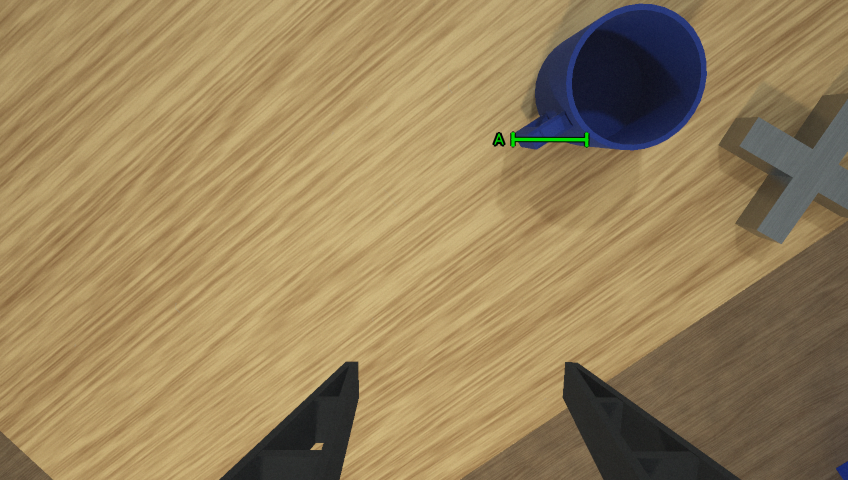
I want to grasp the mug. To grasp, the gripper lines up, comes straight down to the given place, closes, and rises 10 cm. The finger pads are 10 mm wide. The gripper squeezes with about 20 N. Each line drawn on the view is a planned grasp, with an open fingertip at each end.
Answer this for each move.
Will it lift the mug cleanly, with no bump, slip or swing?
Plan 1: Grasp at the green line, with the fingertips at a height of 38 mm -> No.
